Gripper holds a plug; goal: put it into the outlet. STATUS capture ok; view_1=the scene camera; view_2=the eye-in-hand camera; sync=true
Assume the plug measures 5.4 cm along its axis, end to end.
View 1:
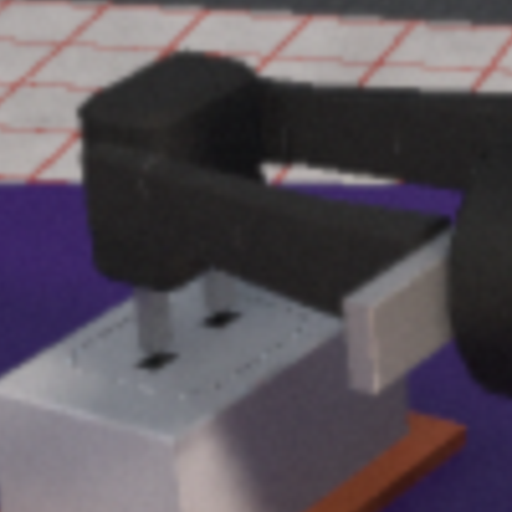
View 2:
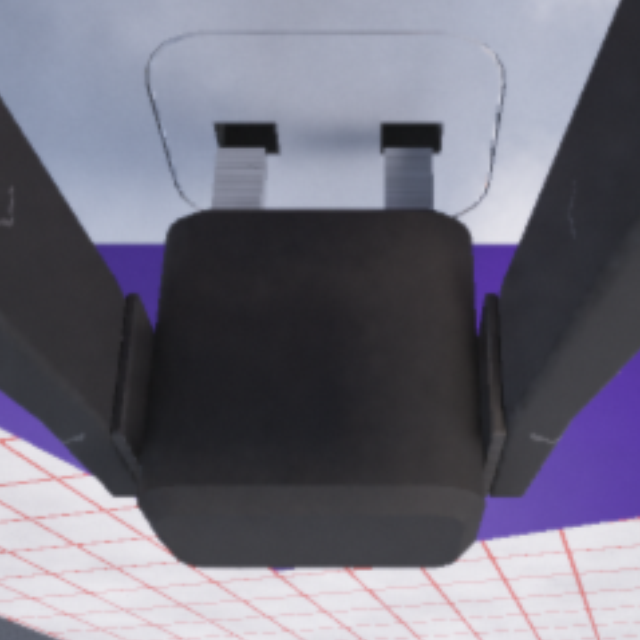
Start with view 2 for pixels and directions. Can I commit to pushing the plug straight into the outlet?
Yes. It's lined up and straight, so push it straight in.
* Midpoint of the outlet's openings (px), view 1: x=189, y=339
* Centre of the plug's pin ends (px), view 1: x=189, y=326
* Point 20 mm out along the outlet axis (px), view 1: x=181, y=251
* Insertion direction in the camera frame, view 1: [0.06, 0.89, 0.46]
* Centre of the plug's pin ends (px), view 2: x=325, y=155
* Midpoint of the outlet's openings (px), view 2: x=329, y=139
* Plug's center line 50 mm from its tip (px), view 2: x=315, y=508
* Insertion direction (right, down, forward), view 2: [0.00, -0.91, 0.42]
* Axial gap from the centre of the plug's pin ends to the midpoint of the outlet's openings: 2.7 mm
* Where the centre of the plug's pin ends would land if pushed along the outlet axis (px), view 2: x=325, y=139
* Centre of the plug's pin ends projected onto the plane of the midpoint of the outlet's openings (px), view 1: x=190, y=338
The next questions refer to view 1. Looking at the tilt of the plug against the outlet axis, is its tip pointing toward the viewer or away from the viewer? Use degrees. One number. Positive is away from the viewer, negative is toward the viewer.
0.0
